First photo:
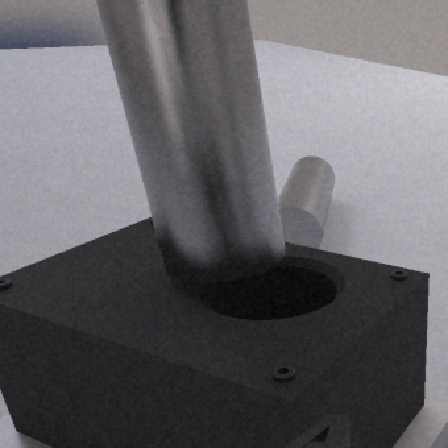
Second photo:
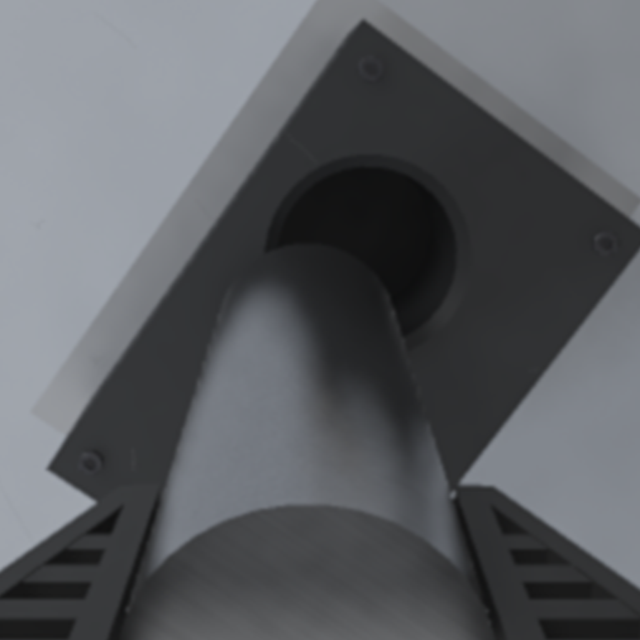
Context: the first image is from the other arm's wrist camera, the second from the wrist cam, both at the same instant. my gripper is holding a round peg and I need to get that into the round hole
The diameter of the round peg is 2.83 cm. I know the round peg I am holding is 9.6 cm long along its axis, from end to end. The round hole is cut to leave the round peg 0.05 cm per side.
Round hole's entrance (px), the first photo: (273, 284)
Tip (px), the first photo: (226, 258)
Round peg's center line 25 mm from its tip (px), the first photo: (205, 154)
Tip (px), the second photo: (307, 330)
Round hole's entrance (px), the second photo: (368, 258)
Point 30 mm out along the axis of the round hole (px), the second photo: (385, 291)
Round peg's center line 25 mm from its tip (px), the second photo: (307, 379)
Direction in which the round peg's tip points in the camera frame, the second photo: [0.00, -0.25, 0.97]
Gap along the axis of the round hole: 3.2 mm
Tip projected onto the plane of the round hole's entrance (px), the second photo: (306, 326)
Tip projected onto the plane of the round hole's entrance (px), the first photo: (228, 269)

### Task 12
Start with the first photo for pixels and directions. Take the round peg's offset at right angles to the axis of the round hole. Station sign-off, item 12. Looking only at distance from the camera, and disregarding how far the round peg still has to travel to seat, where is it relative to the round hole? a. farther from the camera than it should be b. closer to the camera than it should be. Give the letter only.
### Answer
a

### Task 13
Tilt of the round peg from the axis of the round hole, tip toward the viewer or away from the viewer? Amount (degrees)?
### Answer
2 degrees toward

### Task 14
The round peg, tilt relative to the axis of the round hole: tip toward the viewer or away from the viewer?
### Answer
Toward

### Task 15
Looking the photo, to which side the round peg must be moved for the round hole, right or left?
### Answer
Right

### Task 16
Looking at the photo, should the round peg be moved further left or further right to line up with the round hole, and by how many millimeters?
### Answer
Further right, 10.0 mm

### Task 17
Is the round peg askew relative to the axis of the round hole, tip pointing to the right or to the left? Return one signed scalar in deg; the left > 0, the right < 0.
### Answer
-3

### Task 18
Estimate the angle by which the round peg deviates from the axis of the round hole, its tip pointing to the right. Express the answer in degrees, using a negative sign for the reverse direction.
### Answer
3

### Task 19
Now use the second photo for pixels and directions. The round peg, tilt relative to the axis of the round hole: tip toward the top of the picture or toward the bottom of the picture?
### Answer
Up

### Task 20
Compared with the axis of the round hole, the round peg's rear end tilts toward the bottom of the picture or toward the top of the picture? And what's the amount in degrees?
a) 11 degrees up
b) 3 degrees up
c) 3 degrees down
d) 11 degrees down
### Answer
c

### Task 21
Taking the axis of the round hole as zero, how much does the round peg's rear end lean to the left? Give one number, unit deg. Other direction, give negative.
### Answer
1
